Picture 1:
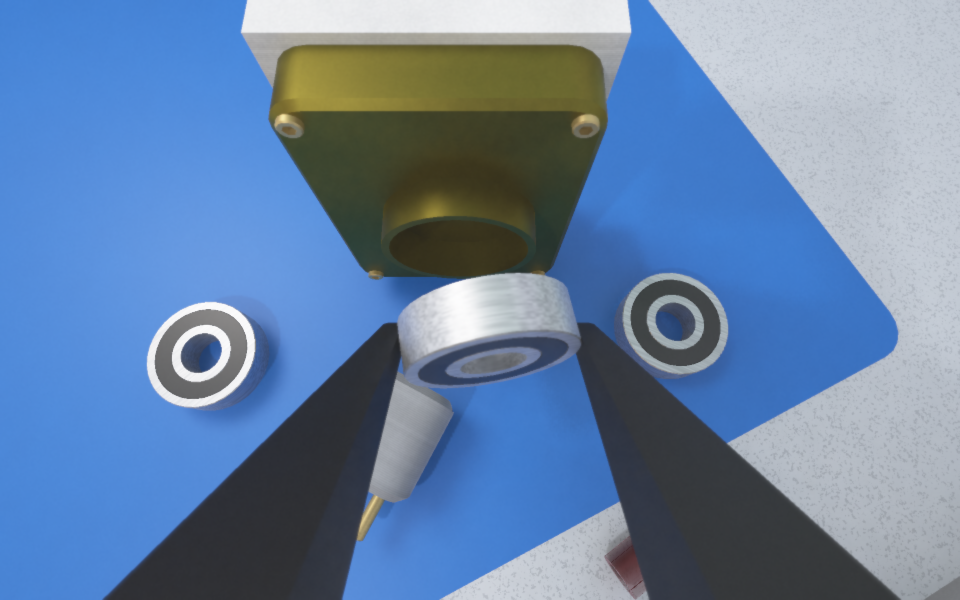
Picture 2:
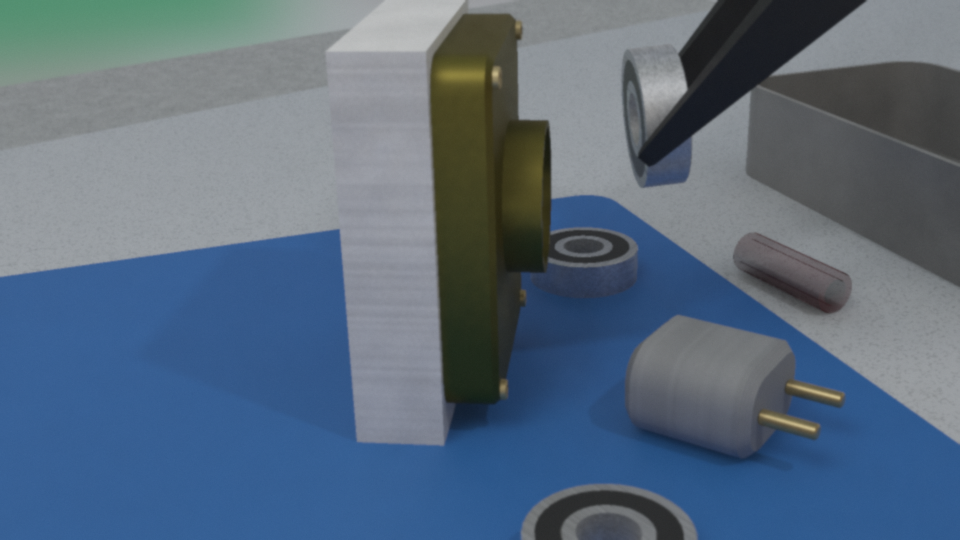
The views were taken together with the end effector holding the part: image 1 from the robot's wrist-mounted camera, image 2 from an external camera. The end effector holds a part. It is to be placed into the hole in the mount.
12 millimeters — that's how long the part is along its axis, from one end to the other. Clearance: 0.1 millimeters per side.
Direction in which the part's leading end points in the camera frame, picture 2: [-0.99, 0.12, -0.01]
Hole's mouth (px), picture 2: (547, 196)
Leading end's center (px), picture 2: (634, 119)
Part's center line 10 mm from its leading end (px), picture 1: (492, 355)
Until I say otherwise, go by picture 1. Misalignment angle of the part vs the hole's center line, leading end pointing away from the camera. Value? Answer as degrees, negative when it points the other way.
5
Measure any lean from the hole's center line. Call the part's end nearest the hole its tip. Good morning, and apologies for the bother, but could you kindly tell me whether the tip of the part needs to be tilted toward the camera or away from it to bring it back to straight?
Toward
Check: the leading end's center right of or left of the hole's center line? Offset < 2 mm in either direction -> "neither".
Right
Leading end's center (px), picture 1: (483, 313)
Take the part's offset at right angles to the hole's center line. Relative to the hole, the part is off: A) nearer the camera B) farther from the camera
A
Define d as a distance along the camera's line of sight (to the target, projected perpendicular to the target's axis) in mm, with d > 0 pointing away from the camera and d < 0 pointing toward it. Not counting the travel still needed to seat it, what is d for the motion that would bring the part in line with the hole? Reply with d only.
20.9
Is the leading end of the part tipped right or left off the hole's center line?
Left
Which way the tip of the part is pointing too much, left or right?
It points too much to the left.
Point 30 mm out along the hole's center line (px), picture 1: (457, 357)
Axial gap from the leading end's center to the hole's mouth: 24.0 mm
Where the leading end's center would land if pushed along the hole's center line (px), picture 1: (483, 217)
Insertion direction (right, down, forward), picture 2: [-0.99, -0.02, 0.12]
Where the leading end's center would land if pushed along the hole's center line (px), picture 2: (548, 118)
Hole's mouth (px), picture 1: (458, 252)
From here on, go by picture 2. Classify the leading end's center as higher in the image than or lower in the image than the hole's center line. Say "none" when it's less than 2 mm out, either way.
Higher
